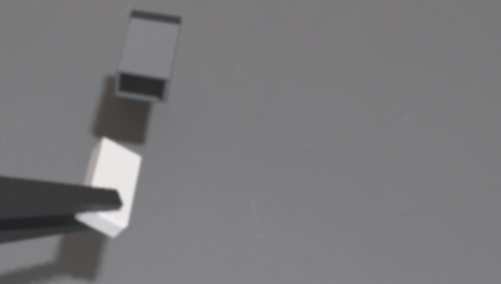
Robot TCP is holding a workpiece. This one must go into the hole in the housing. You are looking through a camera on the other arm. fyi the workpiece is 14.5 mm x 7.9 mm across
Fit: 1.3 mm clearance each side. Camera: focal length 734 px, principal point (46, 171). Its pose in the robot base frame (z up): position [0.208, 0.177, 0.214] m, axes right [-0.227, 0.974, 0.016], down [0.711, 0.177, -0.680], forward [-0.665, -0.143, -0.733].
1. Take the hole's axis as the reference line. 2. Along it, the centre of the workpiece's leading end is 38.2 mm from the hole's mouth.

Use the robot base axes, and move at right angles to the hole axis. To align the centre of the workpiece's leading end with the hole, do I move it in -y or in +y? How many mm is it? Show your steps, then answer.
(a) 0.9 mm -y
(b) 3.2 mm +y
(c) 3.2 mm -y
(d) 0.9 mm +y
Move right ≈ 3.3 mm, along [0.00, 1.00, -0.07]
Move away from the camera ≈ 2.0 mm, along [0.00, -0.07, -1.00]
y: 3.3 × 1.0 + 2.0 × -0.07 = 3.2 mm
Final answer: b
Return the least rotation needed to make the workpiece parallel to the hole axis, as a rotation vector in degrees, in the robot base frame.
[0, 0, 0]
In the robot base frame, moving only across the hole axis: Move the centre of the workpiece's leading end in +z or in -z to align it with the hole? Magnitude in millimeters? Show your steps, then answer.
Move right ≈ 3.3 mm, along [0.00, 1.00, -0.07]
Move away from the camera ≈ 2.0 mm, along [0.00, -0.07, -1.00]
z: 3.3 × -0.07 + 2.0 × -1.0 = -2.2 mm
Final answer: 2.2 mm -z
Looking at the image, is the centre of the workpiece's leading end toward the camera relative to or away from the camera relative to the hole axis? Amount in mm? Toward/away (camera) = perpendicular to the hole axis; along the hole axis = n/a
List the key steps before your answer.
Tip at (117, 152), hole at (141, 87)
Gap along the axis ≈ 38.2 mm
Pushed straight in, it lands at (133, 81)
Its miss has a component of 4.0 px toward the camera
Scale that way ≈ 2.06 px/mm
Offset = 4.0 / 2.06 = 1.9 mm
Final answer: 1.9 mm toward
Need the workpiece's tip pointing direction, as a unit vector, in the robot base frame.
[-1.00, 0.00, 0.00]
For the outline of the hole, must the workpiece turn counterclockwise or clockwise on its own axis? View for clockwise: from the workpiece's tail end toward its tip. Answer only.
counterclockwise
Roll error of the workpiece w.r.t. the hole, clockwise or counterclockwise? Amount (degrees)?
25° clockwise
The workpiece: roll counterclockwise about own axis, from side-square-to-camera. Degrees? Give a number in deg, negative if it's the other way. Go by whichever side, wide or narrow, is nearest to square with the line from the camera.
-21
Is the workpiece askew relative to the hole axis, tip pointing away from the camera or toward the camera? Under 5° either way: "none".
none
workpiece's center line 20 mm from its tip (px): (107, 195)
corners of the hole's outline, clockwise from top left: (120, 72), (165, 80), (162, 101), (117, 94)
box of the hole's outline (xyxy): [117, 72, 165, 101]
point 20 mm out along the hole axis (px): (133, 122)
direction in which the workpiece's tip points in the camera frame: [0.23, -0.71, 0.67]
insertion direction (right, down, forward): [0.23, -0.71, 0.67]
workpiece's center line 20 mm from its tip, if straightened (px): (107, 195)
